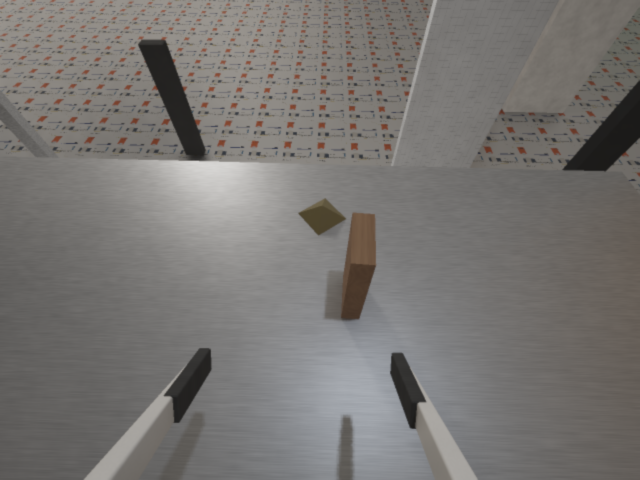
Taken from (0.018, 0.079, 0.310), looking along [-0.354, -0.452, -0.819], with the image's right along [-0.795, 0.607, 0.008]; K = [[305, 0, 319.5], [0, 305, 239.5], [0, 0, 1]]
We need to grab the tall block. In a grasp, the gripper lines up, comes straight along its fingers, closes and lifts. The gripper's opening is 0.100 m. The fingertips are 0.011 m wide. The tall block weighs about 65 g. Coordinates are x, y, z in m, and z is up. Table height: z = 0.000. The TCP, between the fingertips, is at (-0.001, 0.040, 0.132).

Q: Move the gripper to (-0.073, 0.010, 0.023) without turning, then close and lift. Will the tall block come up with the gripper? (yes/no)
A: no
